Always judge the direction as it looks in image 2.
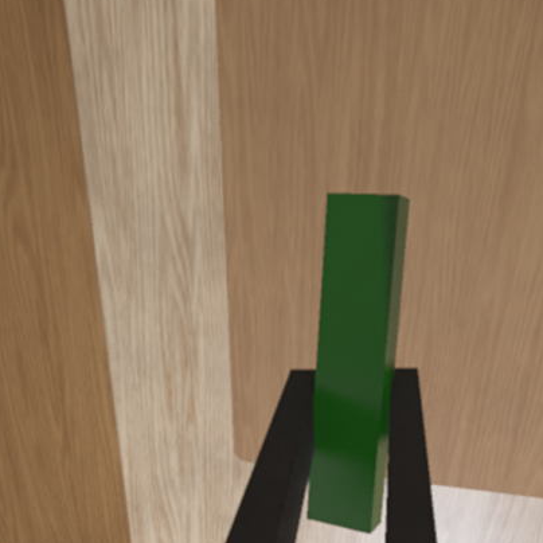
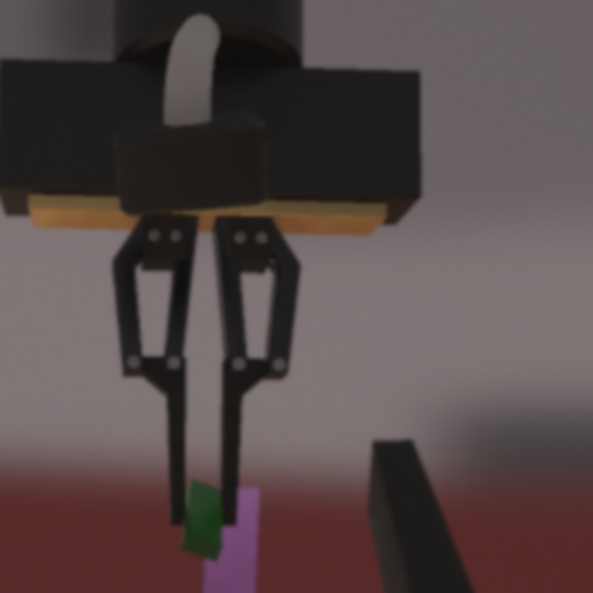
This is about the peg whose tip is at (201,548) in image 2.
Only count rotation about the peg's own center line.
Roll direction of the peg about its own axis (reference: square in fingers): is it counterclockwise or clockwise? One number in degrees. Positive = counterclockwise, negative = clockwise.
-16.3

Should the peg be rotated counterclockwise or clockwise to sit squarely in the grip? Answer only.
Counterclockwise
